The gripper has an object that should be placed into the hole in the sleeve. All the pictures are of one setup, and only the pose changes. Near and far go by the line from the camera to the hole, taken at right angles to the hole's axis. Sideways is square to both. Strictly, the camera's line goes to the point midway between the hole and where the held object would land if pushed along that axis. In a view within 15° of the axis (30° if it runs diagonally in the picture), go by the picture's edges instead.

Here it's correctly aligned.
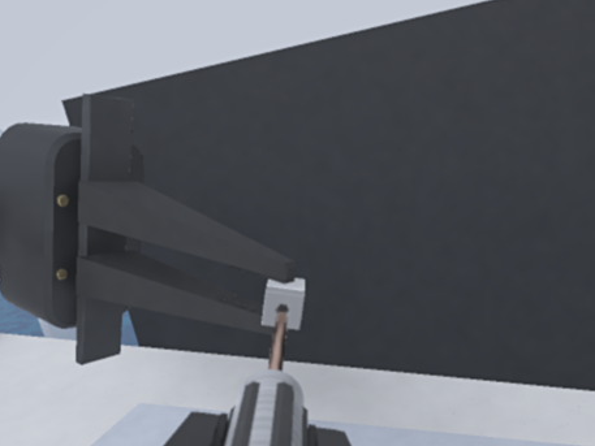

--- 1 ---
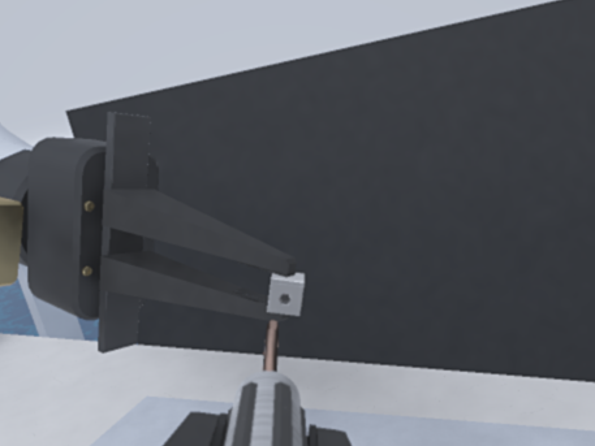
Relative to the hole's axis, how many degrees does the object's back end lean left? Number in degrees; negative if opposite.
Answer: -1.3

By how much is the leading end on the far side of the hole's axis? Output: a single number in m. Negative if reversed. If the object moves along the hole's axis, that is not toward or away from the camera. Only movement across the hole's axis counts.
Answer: -0.003

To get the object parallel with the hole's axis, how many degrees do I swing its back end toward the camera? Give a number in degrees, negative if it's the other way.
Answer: -1.9

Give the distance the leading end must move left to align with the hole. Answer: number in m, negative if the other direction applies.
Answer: -0.003
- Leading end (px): [272, 325]

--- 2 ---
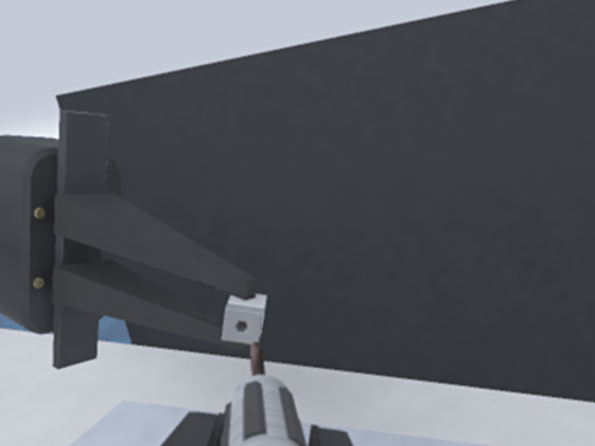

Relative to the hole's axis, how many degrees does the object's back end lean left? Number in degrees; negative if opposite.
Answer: -3.7

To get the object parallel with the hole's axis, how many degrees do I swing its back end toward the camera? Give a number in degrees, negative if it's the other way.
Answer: -10.3

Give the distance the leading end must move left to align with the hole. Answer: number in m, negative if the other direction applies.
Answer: 0.007
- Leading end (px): [255, 346]

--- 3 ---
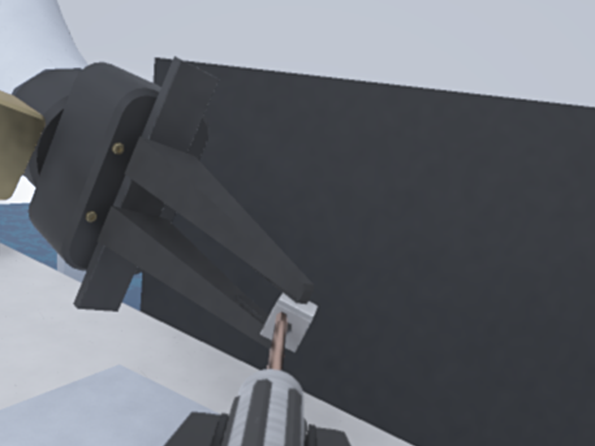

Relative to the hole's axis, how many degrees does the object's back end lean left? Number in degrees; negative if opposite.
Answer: -7.3

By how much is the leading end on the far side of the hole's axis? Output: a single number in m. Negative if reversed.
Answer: -0.004

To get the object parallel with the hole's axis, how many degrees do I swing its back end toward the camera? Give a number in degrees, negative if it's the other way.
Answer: 0.0

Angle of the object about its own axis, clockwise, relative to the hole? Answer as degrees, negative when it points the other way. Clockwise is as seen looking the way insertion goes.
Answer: 1.0

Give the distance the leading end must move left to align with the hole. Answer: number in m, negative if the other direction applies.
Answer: -0.003
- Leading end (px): [281, 316]

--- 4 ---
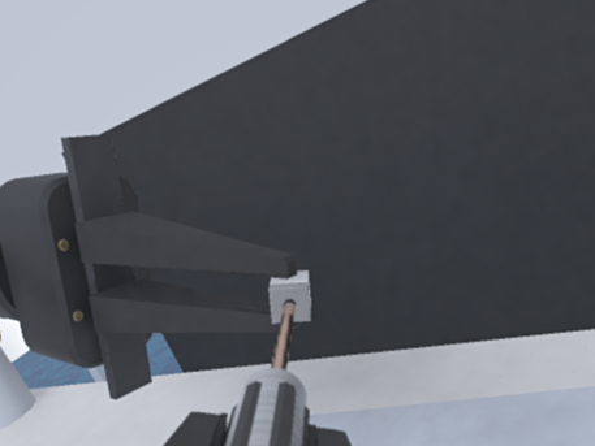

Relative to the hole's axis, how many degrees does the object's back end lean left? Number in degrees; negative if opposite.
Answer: 1.5

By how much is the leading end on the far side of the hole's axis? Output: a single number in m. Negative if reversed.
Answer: -0.001

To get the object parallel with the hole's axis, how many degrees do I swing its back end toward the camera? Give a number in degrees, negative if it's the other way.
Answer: 2.7

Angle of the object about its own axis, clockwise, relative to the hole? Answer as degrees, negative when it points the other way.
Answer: 12.3

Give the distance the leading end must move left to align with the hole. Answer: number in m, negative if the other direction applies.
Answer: 0.000
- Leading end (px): [289, 307]

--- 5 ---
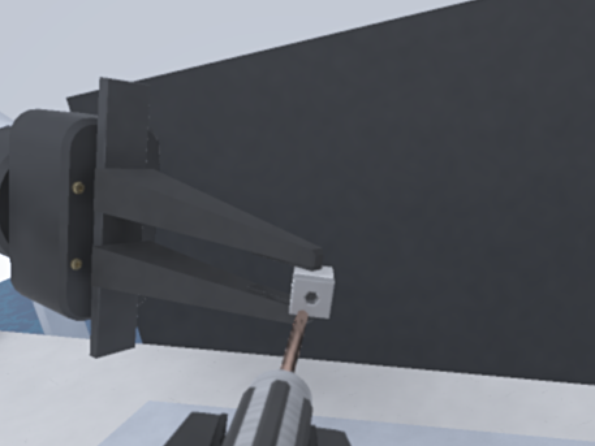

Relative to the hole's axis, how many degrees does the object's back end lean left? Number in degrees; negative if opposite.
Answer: 4.6

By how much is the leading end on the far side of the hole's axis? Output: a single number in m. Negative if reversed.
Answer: 0.006

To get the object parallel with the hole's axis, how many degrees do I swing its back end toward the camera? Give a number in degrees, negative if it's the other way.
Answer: 0.9

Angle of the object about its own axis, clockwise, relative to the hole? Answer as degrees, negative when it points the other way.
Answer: -19.6

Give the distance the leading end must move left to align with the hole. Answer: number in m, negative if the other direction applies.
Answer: -0.003
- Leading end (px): [302, 315]
